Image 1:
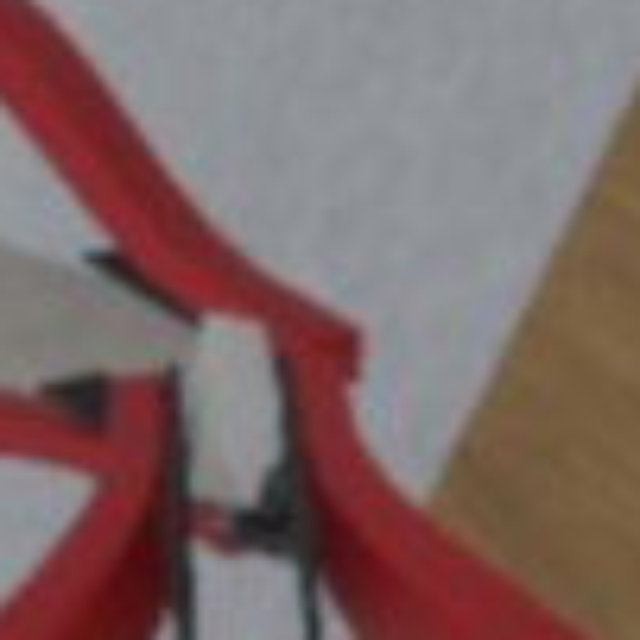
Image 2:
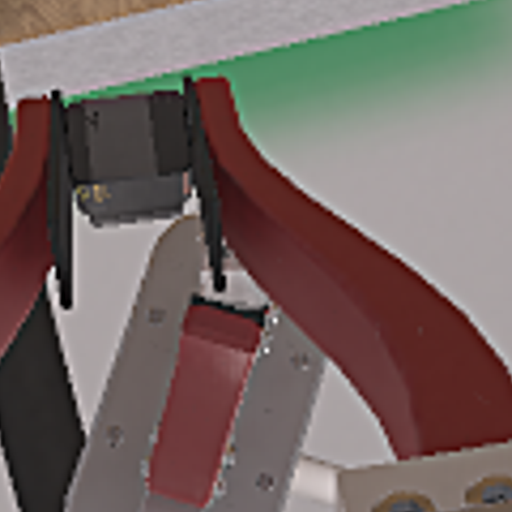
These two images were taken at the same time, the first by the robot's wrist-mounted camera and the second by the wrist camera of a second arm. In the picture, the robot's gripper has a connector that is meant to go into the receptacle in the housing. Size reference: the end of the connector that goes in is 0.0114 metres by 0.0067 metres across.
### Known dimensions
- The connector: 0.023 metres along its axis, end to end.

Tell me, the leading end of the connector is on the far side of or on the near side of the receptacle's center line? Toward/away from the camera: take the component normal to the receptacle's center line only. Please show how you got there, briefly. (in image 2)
Image 2: tip at (234, 251), receptacle at (133, 193)
Image 1: tip at (223, 363), receptacle at (274, 501)
Let g be the gap along the axis, d the offset away from image 2's camera, and s the offset to the right in image 2
s ≈ 16.5 mm
In image 2 it looks 11.1 mm out along the axis: 0.35 g - 0.93 d + 0.11 s = 11.1
In image 1 it looks -16.3 mm out along the axis: 0.48 g + 0.3 d - 0.83 s = -16.3
Solving: g = 0.7 mm, d = -9.7 mm
Answer: Near side
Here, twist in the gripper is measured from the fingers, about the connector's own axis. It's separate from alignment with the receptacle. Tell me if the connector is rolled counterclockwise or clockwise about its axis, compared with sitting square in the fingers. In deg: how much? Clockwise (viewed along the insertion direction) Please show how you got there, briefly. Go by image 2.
Across its tip, its midline runs from (199, 252) to (270, 249)
Square in the fingers, that would run from (201, 241) to (268, 260)
So it's rolled about 19° clockwise
Answer: Clockwise, 19°
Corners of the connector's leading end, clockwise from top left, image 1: (206, 311), (264, 323), (239, 414), (182, 402)
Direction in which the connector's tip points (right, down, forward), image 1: [-0.11, -0.36, 0.93]
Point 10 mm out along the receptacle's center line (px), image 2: (136, 213)
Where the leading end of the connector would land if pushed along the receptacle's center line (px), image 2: (235, 250)
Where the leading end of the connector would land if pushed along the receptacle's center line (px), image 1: (223, 361)
